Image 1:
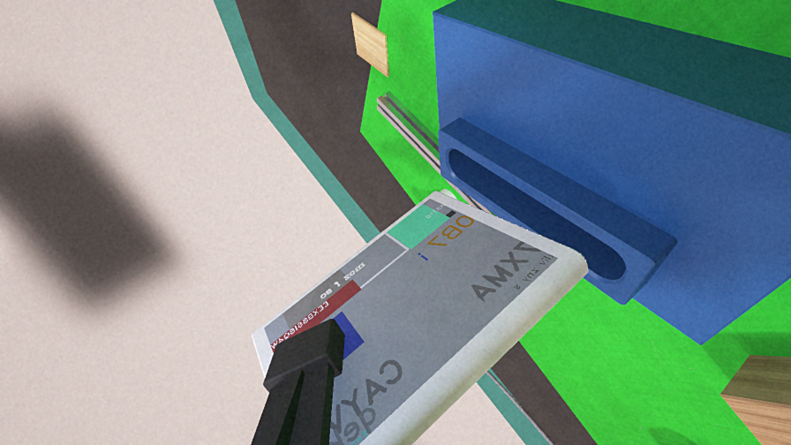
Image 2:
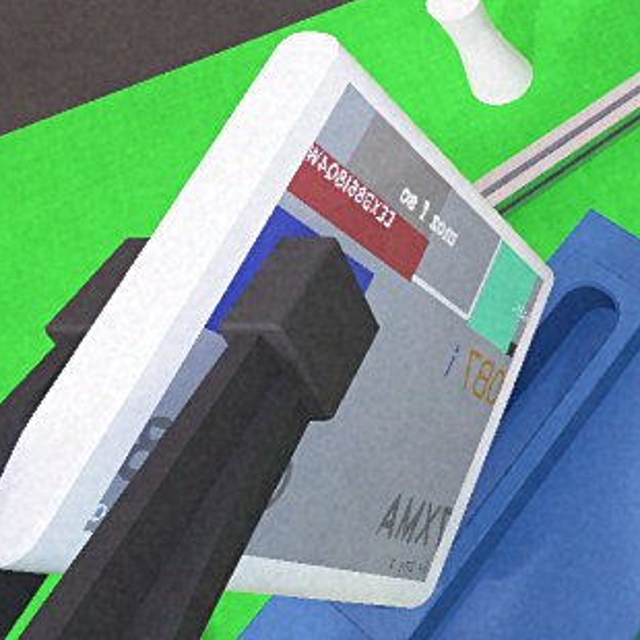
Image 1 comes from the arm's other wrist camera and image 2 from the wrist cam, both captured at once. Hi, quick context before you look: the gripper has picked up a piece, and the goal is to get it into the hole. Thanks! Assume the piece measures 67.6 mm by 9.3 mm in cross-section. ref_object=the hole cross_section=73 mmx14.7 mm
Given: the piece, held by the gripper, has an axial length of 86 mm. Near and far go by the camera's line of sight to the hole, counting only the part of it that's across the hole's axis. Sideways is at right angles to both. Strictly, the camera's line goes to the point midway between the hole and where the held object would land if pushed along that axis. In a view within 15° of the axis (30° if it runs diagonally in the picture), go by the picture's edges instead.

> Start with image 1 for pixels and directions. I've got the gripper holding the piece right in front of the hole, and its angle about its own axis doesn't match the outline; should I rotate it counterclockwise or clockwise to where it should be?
Rotate it 20.3° clockwise.
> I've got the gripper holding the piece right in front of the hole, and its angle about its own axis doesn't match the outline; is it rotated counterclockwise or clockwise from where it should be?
It's rotated 20.3° counterclockwise from where it should be.
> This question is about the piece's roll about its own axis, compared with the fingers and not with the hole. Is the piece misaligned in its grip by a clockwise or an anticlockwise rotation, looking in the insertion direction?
Clockwise
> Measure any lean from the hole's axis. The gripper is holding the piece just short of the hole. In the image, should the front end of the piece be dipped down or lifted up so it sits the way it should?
down
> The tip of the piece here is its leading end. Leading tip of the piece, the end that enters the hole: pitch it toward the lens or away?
Away
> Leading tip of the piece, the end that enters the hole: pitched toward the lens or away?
Toward the lens
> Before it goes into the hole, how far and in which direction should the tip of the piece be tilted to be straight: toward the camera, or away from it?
4.6° away from the camera
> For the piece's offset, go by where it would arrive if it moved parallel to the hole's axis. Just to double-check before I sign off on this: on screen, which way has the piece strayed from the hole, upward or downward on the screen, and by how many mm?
Upward, 0.7 mm
